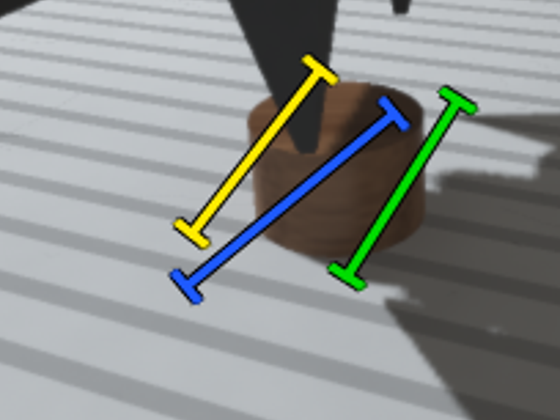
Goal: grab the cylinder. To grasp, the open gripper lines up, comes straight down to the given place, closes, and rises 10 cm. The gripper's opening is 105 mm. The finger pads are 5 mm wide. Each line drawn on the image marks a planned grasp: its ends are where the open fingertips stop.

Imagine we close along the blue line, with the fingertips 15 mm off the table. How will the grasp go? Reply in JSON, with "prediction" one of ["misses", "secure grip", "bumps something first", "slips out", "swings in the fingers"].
{"prediction": "secure grip"}
